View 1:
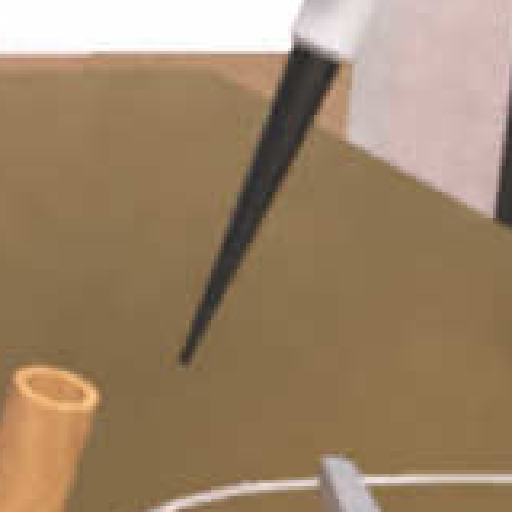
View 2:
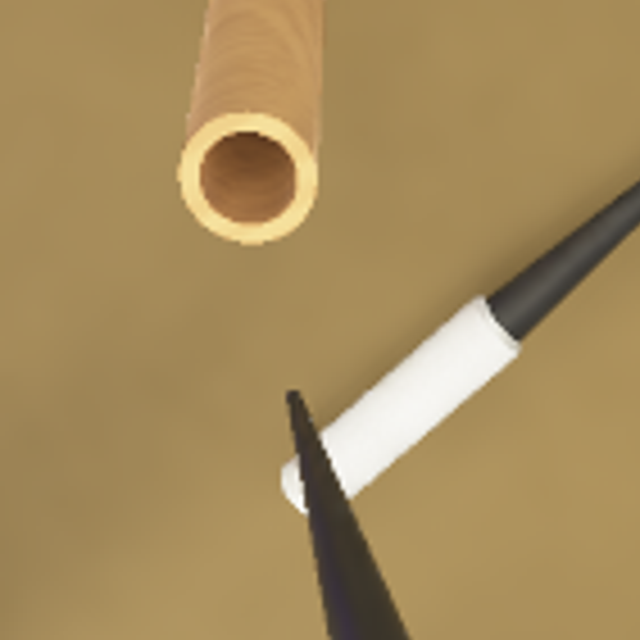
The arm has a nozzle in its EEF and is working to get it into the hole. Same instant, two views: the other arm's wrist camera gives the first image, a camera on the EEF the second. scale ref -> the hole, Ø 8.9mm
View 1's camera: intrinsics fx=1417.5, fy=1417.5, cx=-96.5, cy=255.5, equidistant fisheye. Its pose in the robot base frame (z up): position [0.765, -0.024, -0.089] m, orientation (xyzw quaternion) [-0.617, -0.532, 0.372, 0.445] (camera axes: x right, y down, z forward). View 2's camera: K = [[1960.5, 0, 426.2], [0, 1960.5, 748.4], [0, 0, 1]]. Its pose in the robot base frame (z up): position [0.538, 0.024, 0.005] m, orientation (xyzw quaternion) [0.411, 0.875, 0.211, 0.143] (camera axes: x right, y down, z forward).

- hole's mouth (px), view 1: (56, 388)
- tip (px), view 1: (183, 361)
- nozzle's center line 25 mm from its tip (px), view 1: (258, 192)
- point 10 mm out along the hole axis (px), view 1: (75, 325)
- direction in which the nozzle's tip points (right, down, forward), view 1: [-0.36, 0.90, 0.24]
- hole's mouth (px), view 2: (248, 178)
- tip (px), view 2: (293, 396)
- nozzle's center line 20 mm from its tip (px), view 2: (331, 520)
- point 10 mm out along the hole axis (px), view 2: (243, 227)
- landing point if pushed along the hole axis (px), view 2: (297, 336)
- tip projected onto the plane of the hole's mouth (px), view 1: (158, 433)

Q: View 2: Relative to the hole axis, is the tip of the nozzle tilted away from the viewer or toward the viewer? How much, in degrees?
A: 0.0 degrees

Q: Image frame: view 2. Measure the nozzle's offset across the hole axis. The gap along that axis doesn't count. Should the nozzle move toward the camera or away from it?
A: toward

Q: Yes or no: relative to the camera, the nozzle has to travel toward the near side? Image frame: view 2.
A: Yes

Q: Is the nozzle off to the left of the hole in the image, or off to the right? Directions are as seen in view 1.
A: It's off to the right.

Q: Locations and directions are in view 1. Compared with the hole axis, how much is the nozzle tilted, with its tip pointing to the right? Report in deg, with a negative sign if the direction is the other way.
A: -6.1

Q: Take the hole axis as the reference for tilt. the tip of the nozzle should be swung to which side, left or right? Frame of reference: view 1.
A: right
